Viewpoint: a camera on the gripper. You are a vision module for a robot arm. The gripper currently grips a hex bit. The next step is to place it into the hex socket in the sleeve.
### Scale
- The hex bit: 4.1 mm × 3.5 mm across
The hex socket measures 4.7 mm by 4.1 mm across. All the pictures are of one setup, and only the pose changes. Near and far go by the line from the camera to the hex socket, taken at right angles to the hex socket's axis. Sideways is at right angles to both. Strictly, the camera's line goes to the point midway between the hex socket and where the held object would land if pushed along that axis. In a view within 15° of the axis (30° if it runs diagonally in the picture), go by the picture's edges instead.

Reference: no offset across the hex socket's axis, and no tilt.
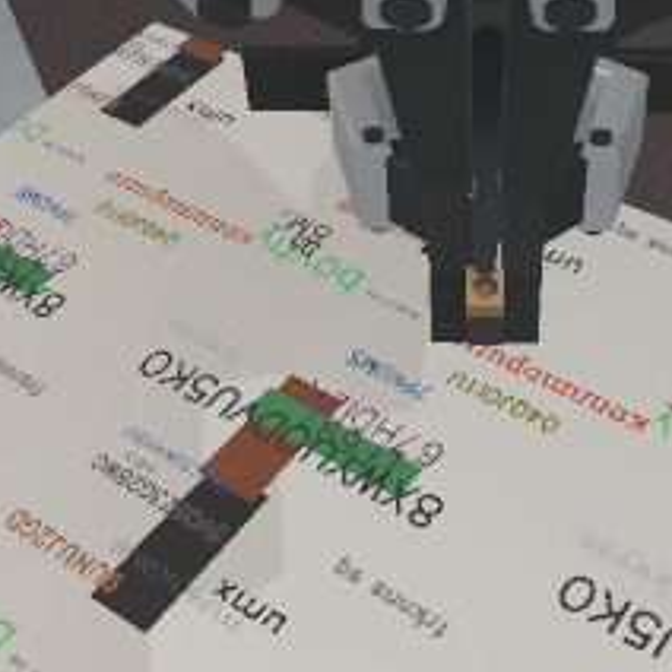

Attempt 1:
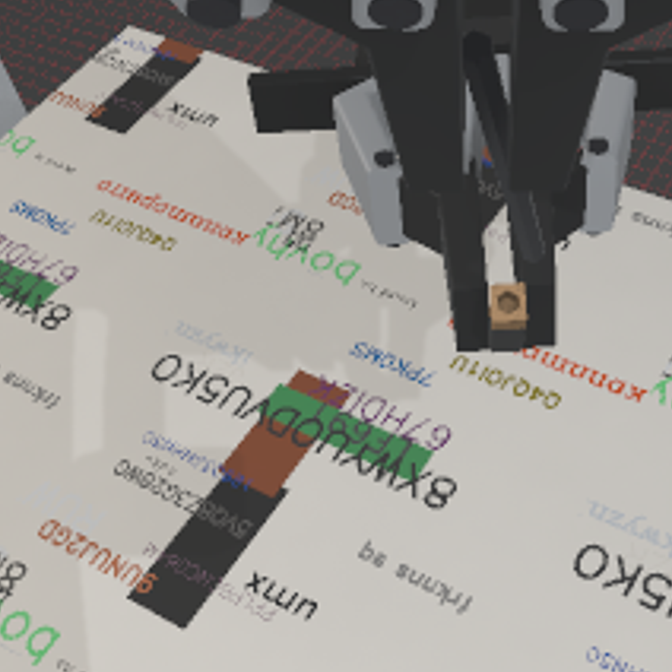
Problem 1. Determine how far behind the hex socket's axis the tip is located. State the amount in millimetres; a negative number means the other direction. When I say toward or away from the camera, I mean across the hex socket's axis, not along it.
0.6
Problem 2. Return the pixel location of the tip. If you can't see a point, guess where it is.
(533, 252)

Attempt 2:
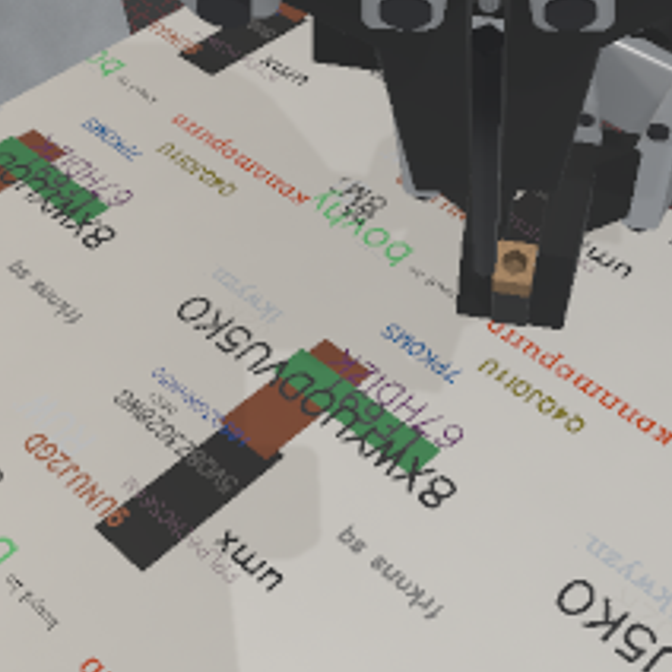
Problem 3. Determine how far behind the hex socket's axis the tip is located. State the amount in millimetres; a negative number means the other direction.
-2.8
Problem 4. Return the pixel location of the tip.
(485, 266)

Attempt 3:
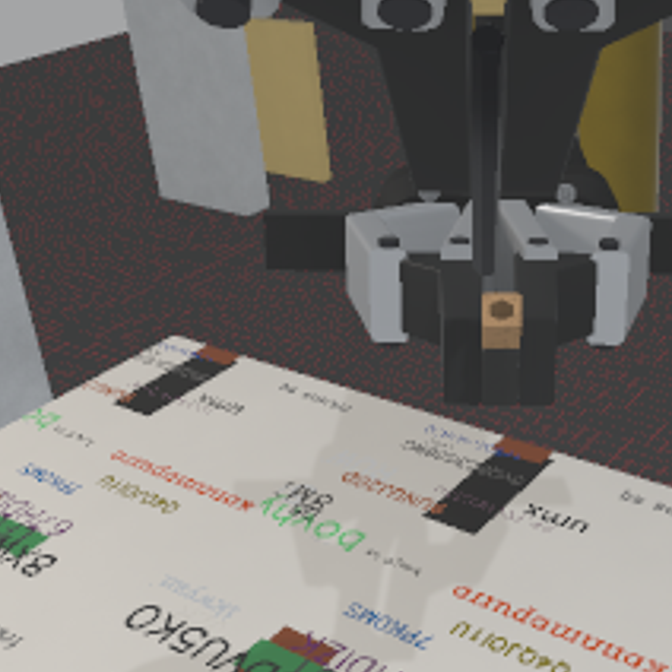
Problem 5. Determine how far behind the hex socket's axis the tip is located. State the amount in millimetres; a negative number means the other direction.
1.2
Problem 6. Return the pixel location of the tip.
(485, 266)

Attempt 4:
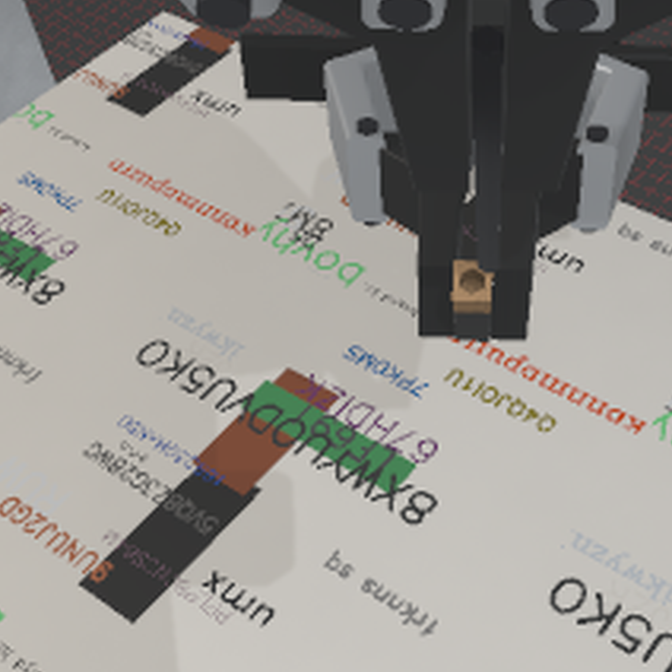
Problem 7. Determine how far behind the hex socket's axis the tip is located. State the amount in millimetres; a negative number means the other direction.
0.5
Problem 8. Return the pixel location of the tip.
(488, 262)

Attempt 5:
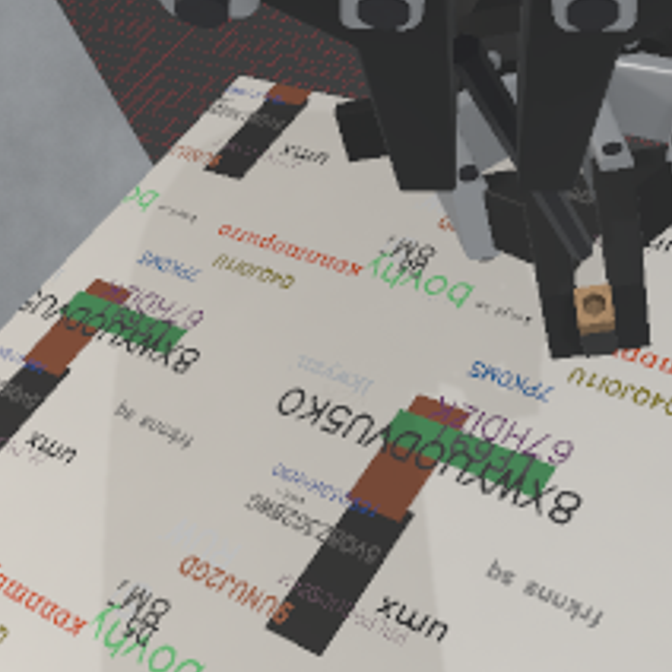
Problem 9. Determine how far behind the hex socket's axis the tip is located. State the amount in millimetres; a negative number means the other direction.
1.1
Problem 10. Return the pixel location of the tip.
(582, 250)

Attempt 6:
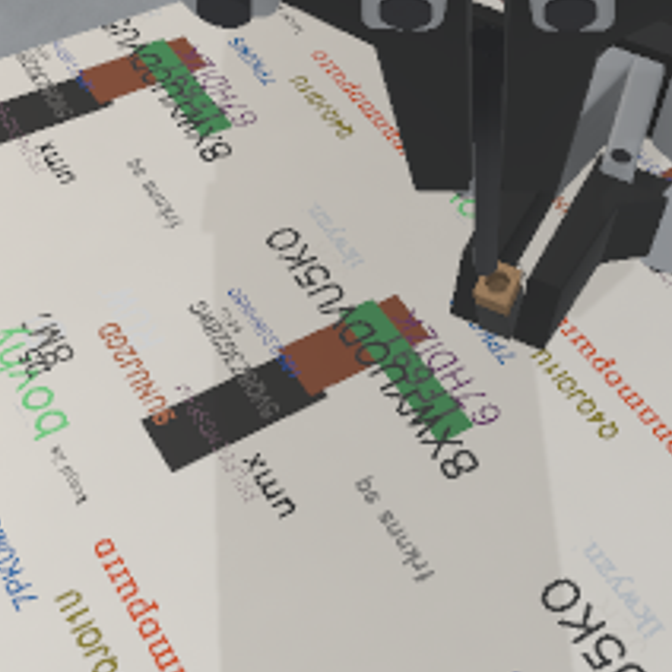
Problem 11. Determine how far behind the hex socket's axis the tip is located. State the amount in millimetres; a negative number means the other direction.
-2.9
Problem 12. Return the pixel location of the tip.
(485, 266)

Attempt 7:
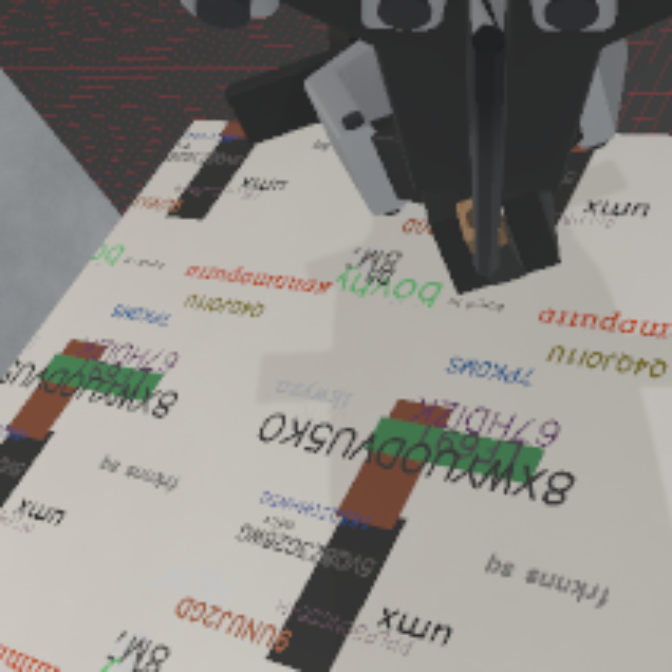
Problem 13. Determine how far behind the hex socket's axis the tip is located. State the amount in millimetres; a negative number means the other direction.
-9.8
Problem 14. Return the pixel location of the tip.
(486, 266)
